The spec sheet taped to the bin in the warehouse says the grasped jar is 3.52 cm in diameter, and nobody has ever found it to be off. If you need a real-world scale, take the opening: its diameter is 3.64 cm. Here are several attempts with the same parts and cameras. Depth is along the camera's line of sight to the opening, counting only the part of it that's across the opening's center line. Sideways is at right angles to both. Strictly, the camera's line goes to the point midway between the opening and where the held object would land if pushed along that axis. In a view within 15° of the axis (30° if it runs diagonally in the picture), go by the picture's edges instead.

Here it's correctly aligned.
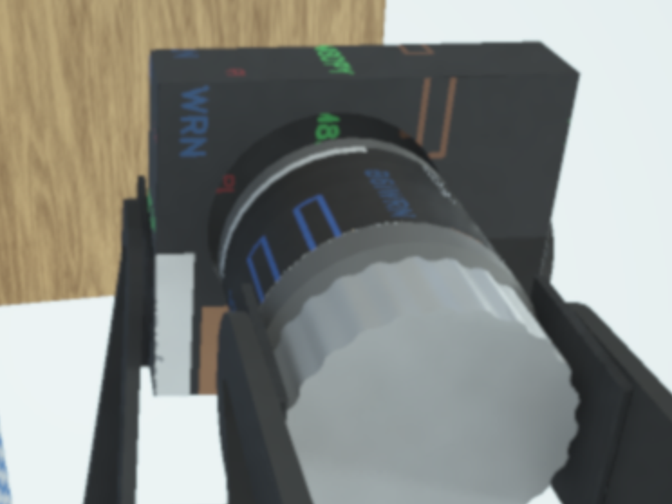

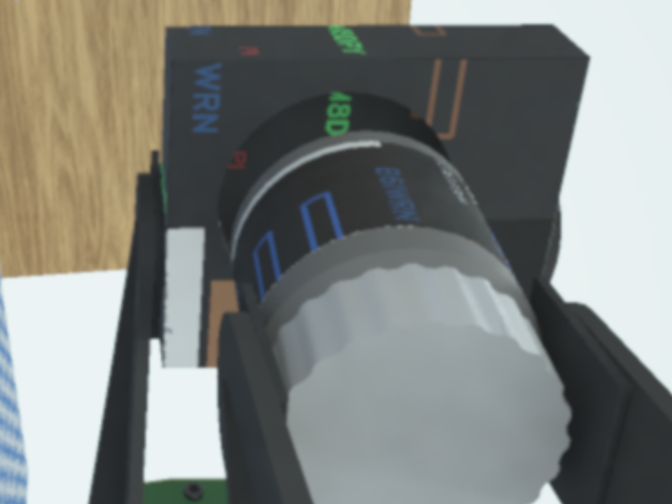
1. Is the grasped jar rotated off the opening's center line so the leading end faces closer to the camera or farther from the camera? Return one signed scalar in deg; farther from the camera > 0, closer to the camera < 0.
-1

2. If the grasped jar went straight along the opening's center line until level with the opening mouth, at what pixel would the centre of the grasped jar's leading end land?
[336, 204]

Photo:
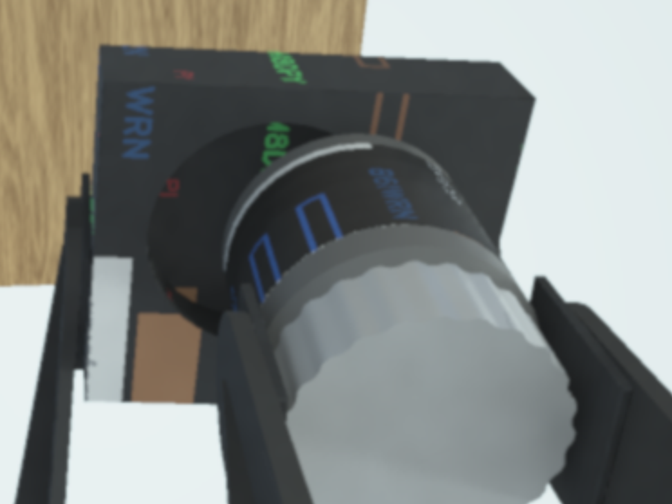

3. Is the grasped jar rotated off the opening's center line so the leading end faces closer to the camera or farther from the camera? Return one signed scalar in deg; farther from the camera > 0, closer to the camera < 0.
-1

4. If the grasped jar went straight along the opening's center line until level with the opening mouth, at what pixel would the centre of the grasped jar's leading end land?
[337, 235]

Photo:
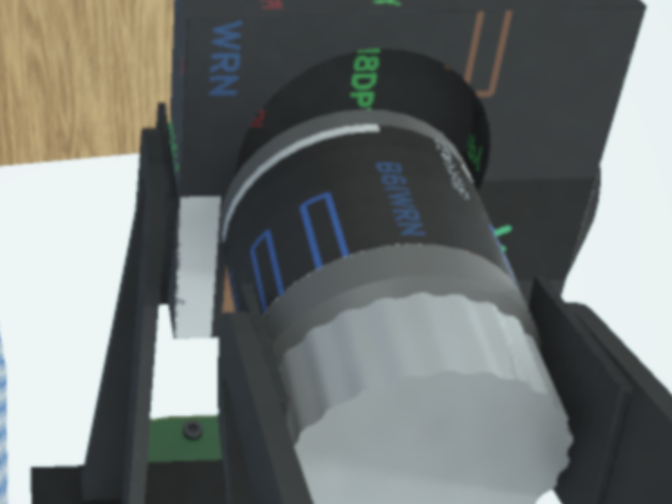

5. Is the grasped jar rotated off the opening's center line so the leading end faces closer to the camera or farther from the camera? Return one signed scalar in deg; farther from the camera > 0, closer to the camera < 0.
-6

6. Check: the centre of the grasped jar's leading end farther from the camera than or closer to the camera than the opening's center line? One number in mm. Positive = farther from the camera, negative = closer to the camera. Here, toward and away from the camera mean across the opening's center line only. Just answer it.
3.2

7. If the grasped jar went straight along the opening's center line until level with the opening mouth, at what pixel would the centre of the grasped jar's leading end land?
[338, 198]

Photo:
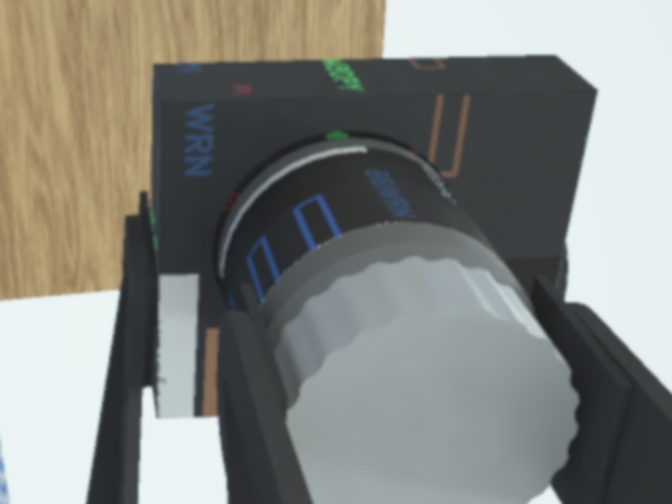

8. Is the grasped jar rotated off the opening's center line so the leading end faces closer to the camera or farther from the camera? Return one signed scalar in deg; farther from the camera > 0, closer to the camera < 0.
1

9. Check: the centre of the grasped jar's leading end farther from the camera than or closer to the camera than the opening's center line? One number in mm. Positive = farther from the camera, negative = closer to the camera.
-0.2

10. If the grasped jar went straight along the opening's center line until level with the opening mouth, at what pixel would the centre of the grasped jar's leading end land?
[335, 245]

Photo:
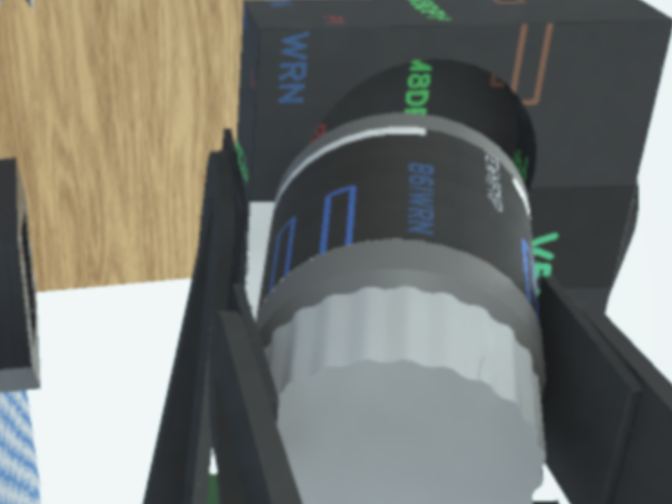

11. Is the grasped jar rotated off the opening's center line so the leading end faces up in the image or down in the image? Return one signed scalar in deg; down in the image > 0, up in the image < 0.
-12

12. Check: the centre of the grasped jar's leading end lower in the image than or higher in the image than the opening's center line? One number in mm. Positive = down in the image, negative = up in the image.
-0.2

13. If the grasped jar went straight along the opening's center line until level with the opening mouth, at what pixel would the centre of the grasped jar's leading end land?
[374, 173]

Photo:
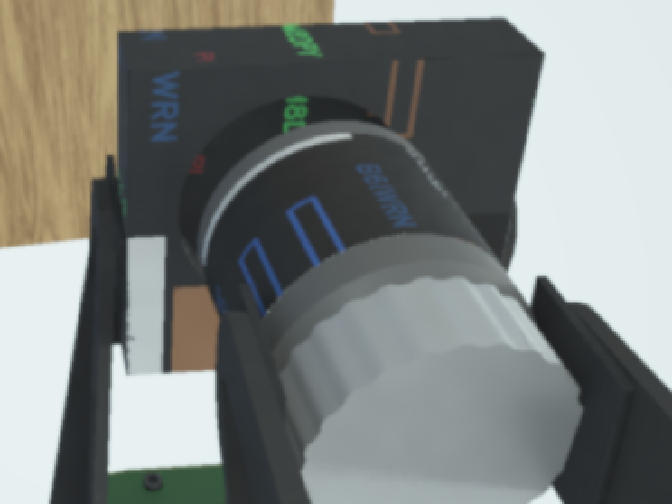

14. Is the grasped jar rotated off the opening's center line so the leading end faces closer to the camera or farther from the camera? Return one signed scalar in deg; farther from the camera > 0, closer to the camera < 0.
-7

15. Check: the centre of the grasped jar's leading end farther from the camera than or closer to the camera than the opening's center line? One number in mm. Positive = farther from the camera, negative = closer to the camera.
-2.6

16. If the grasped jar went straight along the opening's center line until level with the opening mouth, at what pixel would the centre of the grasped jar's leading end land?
[296, 190]

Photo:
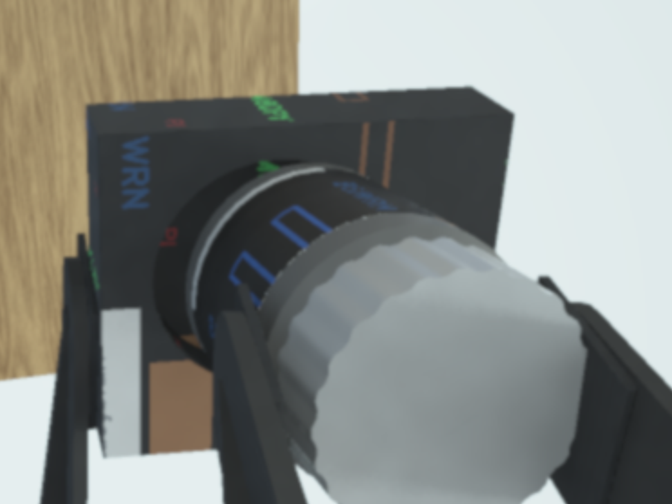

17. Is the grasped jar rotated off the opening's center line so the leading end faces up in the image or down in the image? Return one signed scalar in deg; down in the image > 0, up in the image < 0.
5

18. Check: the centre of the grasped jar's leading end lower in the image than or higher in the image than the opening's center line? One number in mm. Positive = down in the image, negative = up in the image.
-0.7

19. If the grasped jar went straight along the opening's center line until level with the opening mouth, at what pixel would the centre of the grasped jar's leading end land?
[292, 271]
